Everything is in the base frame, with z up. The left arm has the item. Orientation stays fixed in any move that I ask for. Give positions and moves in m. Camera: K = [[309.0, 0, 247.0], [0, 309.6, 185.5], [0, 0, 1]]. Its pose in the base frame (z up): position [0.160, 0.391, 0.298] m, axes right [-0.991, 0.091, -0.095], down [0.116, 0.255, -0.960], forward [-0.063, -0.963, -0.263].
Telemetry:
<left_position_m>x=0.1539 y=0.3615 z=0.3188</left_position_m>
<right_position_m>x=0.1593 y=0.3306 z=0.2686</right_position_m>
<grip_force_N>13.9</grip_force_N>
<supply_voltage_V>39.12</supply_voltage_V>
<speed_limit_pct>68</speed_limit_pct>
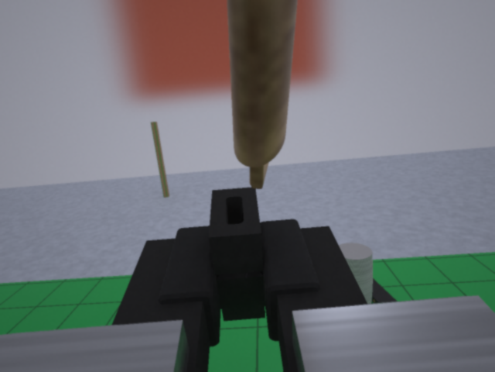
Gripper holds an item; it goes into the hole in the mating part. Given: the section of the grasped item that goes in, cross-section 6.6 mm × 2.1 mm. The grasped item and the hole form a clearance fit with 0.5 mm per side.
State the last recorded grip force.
13.9 N

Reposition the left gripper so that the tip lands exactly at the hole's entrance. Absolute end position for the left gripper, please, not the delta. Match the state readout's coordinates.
x=0.1584 y=0.3586 z=0.3129
